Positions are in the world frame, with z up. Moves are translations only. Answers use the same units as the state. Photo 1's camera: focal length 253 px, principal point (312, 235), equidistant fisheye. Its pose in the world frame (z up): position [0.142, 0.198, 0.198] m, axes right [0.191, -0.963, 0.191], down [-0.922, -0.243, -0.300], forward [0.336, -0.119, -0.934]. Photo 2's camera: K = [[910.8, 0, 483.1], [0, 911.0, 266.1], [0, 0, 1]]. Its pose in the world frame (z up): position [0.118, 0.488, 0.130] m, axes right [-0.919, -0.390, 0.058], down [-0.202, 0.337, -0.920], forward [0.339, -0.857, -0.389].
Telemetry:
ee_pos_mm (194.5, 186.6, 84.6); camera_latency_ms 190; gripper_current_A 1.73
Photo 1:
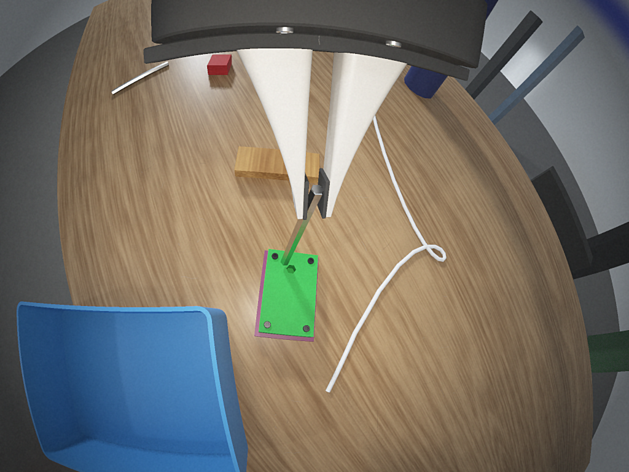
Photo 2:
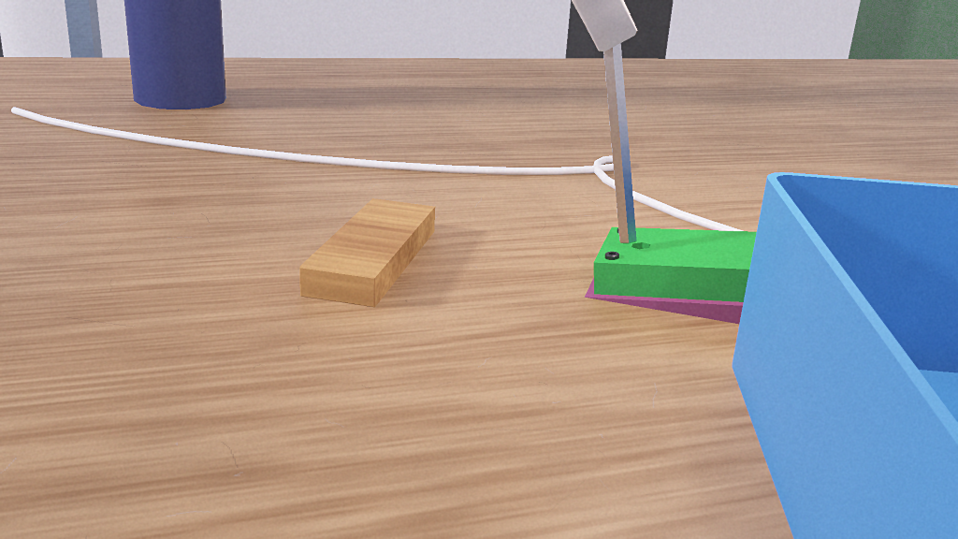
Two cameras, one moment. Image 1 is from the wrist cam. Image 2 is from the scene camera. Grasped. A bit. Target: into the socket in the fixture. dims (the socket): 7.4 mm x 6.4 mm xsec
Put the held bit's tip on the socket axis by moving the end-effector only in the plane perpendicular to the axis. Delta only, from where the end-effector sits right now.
(-3.1, -6.0, 0.5)
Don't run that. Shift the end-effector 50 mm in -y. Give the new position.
(194.5, 136.6, 84.6)
